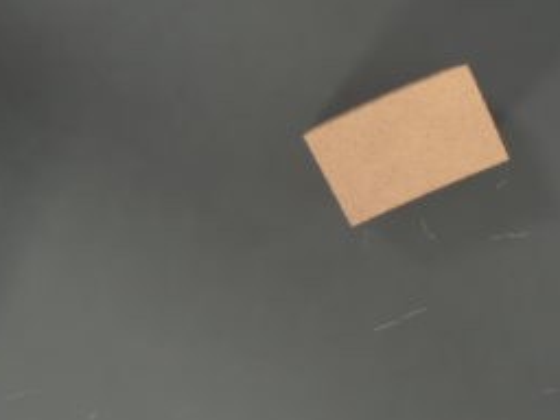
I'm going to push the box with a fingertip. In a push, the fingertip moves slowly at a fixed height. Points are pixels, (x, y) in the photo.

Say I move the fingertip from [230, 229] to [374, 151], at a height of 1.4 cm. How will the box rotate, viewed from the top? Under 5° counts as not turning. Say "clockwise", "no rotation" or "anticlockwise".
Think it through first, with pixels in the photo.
In the photo, it goes mostly right.
The center of mass is at [400, 140].
The push's line passes through the center of mass.
Pushing right, through the center of mass, slides it with almost no turn.
Answer: no rotation
